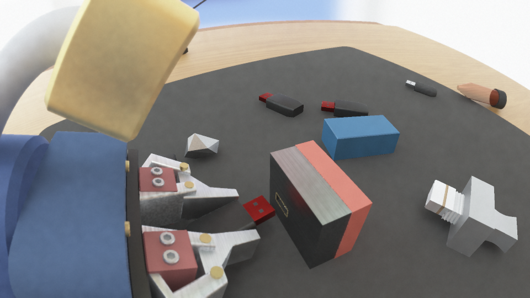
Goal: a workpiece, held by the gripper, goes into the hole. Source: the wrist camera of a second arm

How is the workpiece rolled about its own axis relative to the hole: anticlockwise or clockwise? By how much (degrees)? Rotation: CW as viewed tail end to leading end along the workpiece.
anticlockwise, 2°
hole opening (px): (281, 204)
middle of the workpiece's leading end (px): (268, 204)
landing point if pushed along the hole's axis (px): (281, 200)

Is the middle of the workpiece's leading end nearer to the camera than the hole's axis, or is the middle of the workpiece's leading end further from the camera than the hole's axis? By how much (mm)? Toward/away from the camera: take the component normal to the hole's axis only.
nearer, 2 mm

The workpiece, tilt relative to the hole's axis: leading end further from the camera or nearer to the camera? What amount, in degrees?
further, 2°
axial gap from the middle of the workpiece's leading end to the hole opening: 7 mm

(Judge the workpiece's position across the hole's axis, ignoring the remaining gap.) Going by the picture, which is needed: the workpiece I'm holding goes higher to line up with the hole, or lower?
lower

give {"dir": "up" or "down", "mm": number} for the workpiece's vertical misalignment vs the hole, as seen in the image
{"dir": "up", "mm": 2}
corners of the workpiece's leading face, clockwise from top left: (261, 194), (275, 209), (275, 215), (262, 200)
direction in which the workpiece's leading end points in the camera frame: [0.85, -0.39, 0.36]

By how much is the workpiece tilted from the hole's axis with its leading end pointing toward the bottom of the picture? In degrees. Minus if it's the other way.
-10
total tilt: 10°
